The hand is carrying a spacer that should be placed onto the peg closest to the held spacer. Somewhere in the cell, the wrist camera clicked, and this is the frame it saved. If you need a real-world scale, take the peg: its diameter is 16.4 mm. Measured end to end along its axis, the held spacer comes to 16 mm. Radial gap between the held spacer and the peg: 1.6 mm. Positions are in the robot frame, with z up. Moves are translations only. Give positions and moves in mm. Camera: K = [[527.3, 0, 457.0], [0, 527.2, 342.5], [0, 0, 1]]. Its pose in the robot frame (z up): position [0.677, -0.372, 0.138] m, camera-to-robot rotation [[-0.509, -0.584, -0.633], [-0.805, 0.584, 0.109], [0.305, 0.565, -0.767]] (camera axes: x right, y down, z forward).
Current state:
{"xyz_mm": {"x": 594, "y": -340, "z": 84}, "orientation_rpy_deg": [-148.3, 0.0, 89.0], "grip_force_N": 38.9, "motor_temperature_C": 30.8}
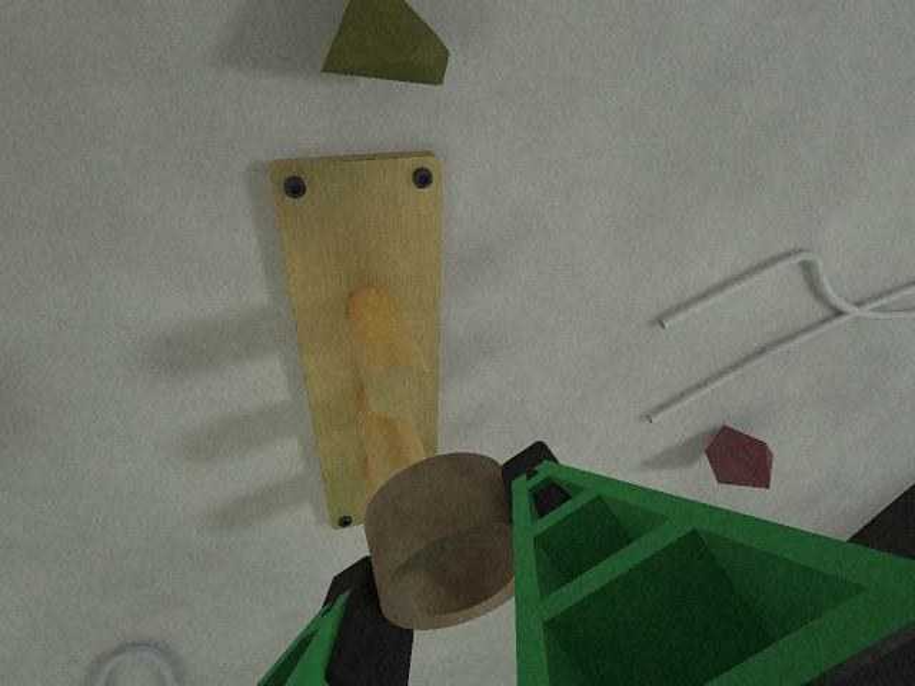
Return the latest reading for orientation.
[-148.3, 0.0, 89.0]

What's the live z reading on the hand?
84 mm

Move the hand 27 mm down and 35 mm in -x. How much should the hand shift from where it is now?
{"x": -35, "y": 0, "z": -27}
